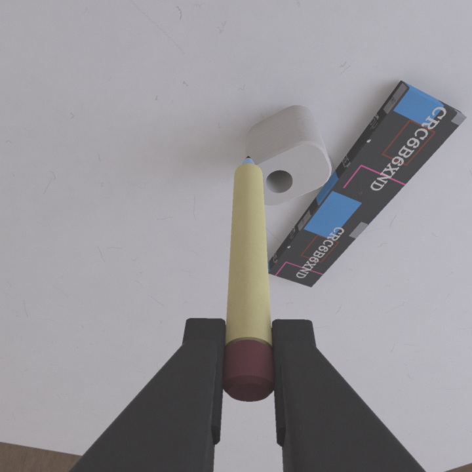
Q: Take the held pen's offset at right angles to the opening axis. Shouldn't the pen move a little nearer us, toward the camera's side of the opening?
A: No
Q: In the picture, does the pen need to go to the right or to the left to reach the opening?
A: It needs to go to the right.
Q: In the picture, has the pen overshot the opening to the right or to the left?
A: It has overshot to the left.
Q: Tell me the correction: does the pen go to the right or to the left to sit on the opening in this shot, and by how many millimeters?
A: To the right, 11.4 millimeters
